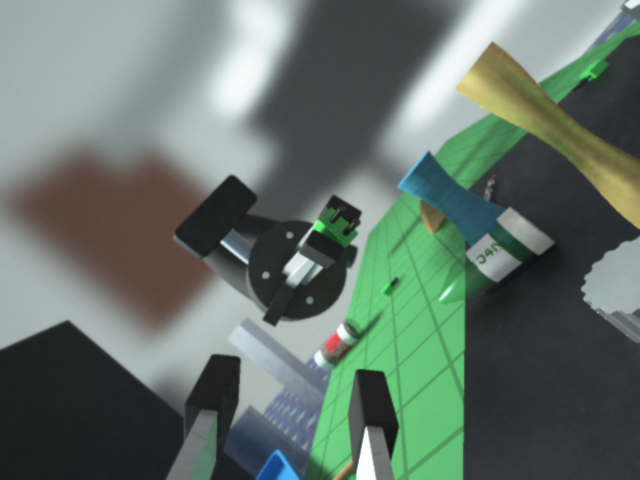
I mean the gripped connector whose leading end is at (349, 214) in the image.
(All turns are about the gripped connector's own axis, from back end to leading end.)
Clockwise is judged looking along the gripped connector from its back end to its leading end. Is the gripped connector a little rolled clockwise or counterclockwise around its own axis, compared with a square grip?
Counterclockwise
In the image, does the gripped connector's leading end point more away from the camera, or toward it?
Toward
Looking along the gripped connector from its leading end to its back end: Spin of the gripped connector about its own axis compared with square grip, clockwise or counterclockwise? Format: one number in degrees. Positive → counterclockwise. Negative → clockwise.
-14
